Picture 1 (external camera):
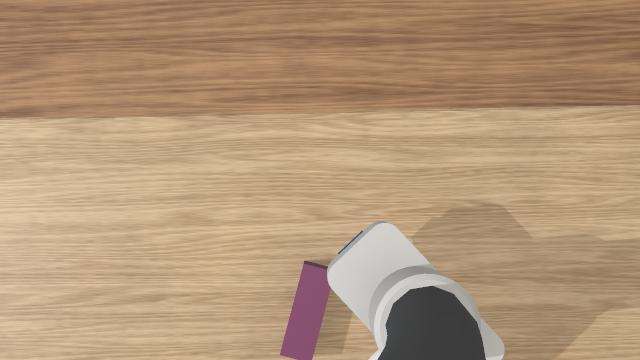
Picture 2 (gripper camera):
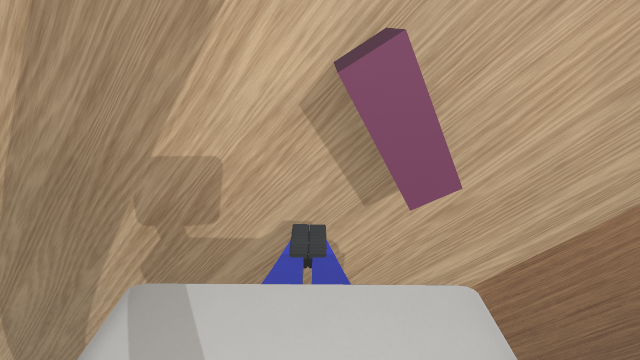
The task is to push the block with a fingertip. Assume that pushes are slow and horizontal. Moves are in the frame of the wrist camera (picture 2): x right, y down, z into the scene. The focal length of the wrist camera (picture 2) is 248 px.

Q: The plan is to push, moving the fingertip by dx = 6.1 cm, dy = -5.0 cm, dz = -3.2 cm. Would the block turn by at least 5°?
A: Yes
